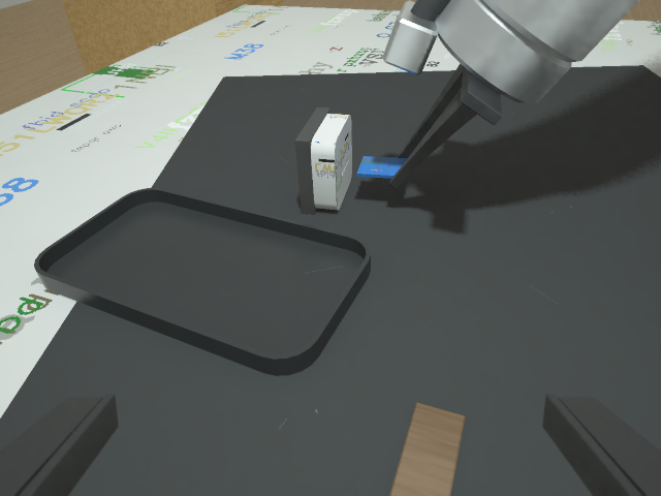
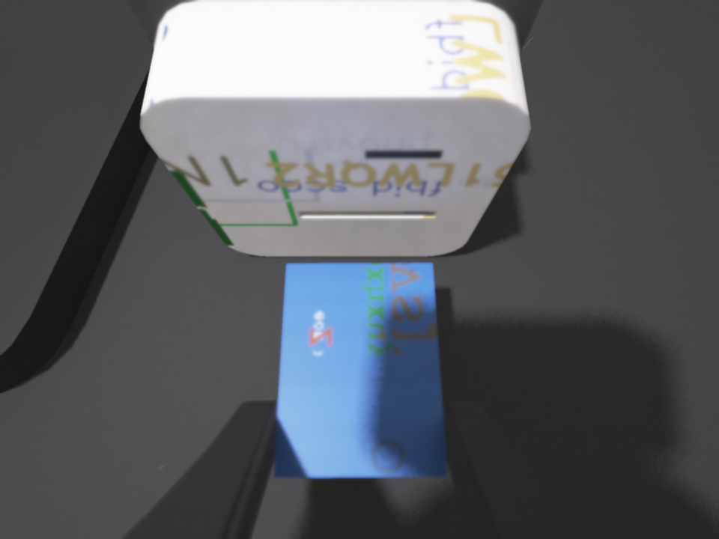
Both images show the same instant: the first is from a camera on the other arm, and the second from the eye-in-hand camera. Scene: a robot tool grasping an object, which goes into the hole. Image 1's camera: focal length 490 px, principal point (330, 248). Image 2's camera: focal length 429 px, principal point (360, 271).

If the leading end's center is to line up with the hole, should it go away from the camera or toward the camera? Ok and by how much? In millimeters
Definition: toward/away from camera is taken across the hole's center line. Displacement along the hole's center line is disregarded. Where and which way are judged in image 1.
Away, 1.7 mm
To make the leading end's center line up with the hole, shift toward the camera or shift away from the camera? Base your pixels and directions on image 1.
Away
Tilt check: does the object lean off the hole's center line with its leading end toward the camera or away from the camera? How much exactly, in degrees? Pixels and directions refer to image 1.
Away, 0.3°
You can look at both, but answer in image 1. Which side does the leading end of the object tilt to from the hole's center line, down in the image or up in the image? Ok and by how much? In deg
Down, 1.2°
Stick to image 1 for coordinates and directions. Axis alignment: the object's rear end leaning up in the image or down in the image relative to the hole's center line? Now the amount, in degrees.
Up, 1.2°
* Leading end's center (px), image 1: (360, 166)
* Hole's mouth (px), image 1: (345, 165)
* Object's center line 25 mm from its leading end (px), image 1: (398, 168)
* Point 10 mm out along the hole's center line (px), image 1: (360, 166)
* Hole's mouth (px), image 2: (367, 214)
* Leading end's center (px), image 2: (359, 265)
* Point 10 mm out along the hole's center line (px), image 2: (367, 267)
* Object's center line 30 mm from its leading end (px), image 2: (360, 461)
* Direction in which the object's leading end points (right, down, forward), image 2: [-0.01, -0.94, 0.35]
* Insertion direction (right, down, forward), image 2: [0.00, -0.94, 0.33]
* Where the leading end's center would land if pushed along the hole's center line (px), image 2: (359, 211)
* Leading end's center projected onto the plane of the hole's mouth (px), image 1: (345, 164)
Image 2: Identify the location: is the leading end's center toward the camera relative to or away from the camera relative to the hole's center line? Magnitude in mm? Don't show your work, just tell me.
Toward, 1.1 mm
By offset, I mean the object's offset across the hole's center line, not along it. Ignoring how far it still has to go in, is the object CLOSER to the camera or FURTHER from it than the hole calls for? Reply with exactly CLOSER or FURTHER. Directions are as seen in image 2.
CLOSER
